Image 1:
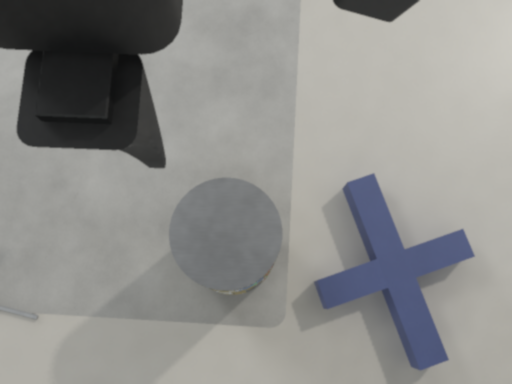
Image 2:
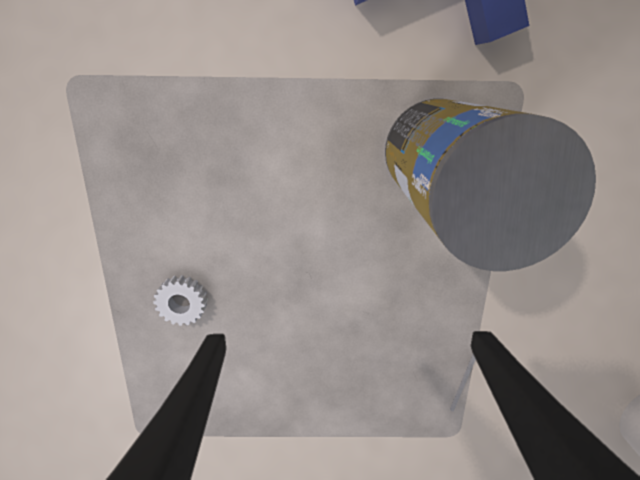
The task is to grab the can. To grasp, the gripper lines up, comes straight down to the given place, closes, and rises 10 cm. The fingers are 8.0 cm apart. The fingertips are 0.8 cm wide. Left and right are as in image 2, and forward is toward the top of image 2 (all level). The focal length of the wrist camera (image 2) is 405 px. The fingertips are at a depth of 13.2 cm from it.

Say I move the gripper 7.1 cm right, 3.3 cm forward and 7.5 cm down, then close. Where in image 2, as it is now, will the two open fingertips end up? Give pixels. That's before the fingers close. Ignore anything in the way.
[404, 184] and [574, 182]

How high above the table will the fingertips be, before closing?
9.6 cm

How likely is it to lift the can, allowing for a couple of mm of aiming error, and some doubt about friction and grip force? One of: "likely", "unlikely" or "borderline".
likely

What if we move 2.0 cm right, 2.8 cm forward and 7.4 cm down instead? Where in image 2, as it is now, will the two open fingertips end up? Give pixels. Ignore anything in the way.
[296, 195] and [467, 194]

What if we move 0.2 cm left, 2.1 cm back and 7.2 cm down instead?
[254, 290] and [411, 289]
